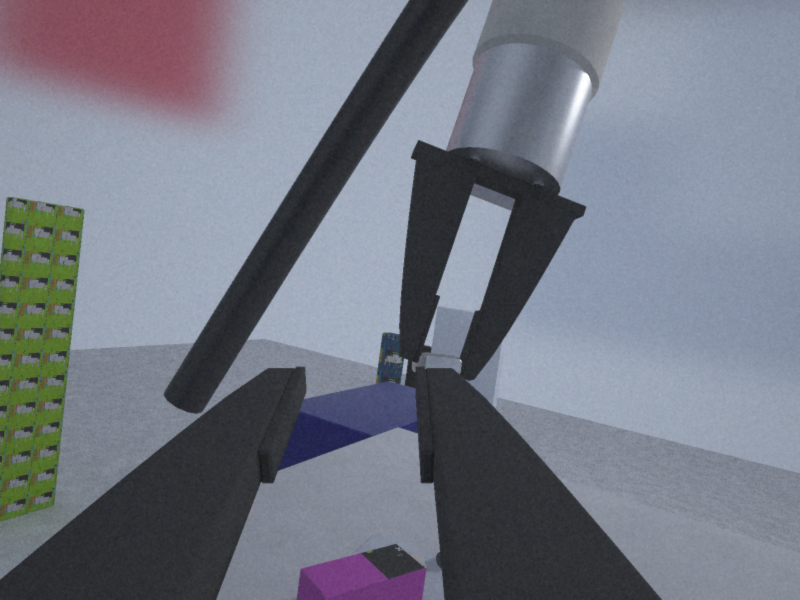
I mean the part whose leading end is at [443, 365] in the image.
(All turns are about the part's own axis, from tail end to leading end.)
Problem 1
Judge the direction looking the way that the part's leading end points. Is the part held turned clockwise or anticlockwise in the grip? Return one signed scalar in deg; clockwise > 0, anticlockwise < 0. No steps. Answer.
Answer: 12.1

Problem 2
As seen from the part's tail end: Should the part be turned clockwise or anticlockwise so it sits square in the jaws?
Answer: anticlockwise

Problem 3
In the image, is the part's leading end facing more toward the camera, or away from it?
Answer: toward

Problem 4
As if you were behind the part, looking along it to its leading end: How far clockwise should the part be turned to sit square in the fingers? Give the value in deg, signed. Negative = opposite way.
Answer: -12.1
